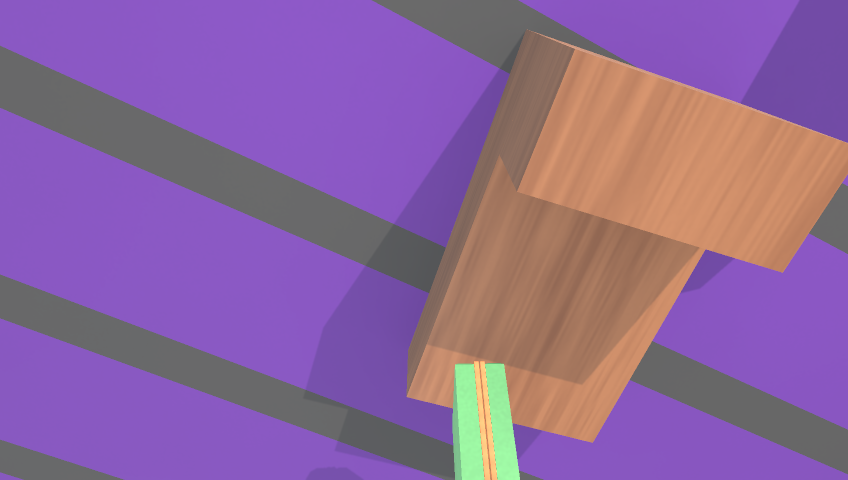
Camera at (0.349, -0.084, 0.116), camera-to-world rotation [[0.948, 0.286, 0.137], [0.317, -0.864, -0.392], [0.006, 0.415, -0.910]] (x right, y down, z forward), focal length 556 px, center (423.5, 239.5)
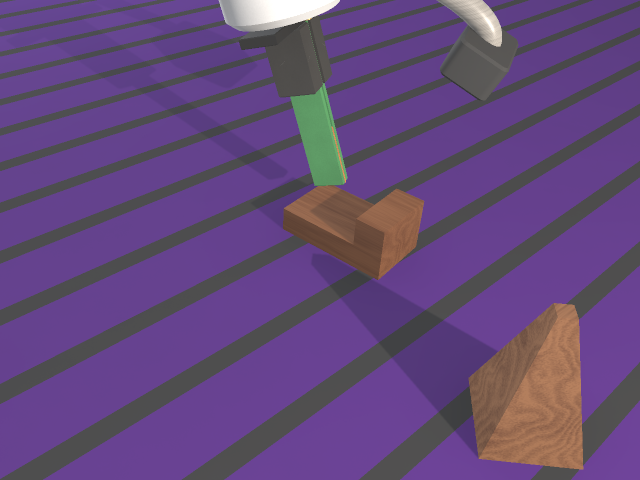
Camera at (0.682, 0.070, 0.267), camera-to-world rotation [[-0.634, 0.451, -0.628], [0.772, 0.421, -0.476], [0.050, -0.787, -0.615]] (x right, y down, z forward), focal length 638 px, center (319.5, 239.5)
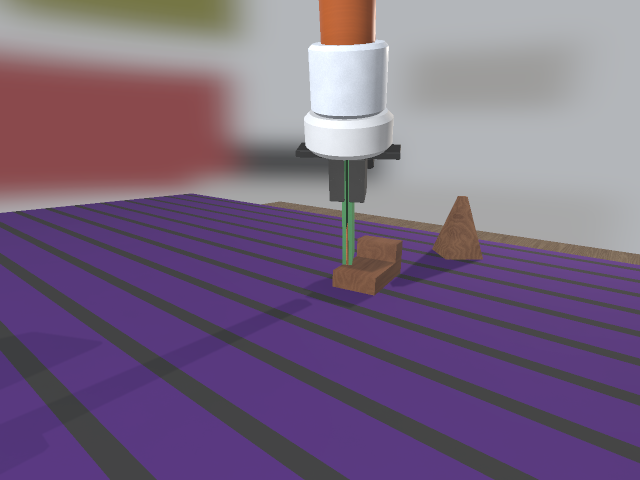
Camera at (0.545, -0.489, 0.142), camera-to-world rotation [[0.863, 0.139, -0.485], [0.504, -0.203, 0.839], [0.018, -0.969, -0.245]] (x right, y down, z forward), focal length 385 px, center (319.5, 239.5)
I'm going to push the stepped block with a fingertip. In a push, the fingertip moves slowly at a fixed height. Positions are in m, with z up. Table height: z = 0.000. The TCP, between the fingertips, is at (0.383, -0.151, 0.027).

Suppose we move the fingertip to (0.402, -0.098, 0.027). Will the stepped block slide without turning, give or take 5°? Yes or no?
Yes
